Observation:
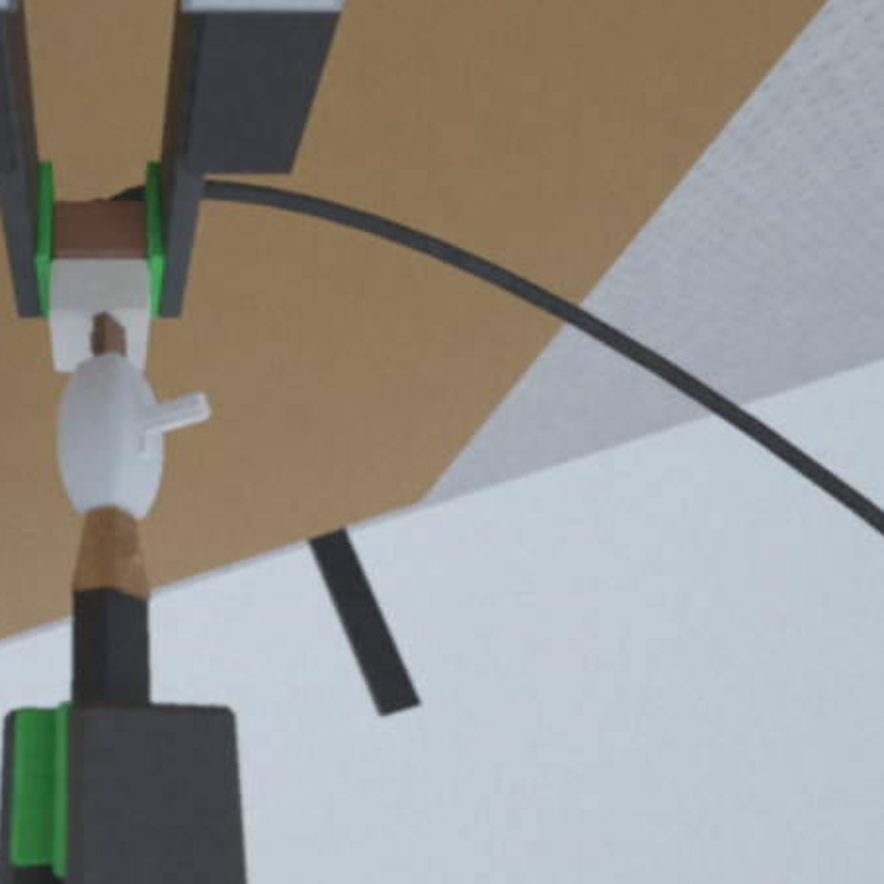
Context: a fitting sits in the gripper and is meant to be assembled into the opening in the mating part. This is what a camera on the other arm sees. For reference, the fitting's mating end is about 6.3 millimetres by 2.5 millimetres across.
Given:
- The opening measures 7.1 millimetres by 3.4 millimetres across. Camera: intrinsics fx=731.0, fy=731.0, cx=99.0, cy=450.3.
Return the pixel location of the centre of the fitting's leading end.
(109, 322)
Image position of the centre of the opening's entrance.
(99, 342)
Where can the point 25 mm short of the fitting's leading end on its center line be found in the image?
(110, 464)
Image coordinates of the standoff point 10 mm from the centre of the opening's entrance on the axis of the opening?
(99, 393)
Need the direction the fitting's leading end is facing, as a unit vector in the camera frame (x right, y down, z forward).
[0.00, -0.91, 0.42]
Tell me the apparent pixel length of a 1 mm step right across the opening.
5.8
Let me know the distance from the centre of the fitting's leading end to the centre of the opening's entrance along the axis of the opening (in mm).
2
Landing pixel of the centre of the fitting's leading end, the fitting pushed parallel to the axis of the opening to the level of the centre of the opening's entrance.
(109, 314)
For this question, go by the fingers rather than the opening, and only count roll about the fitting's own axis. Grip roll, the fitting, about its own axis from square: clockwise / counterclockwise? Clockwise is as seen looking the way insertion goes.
Clockwise
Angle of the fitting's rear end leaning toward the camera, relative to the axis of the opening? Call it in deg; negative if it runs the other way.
1.0
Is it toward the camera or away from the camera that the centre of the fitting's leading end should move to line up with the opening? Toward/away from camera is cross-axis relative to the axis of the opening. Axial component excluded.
Away
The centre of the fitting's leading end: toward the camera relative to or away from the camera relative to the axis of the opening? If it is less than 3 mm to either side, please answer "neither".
Toward
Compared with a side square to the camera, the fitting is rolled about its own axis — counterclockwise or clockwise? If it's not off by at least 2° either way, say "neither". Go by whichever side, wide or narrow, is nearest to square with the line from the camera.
Counterclockwise
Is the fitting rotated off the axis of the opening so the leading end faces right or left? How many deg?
0.0°
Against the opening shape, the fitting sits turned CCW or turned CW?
CCW
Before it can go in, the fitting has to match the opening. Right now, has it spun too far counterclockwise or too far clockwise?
counterclockwise
